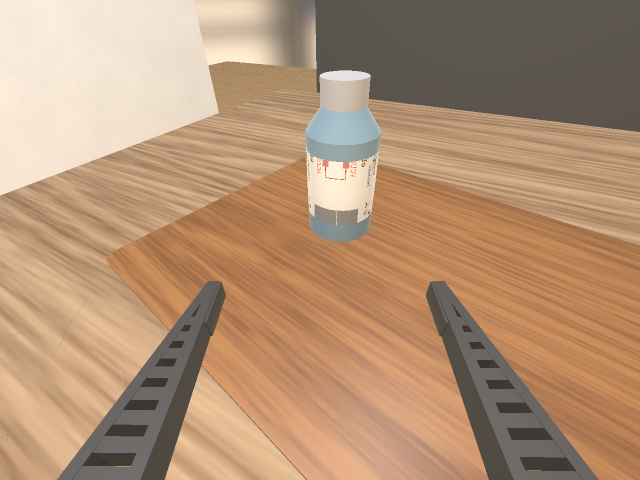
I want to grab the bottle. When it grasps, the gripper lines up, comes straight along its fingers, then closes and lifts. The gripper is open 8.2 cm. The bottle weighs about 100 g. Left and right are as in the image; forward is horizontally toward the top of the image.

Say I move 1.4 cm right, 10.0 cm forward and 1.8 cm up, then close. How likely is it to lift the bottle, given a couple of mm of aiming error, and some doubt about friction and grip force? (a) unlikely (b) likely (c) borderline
b

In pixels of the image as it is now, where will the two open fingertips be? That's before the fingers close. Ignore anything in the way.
(280, 147) and (410, 146)

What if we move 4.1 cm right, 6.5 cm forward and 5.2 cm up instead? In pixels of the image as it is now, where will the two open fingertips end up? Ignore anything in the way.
(324, 104) and (503, 102)

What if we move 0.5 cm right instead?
(236, 288) and (440, 288)

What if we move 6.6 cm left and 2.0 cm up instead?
(31, 253) and (256, 252)

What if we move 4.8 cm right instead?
(341, 287) and (547, 287)
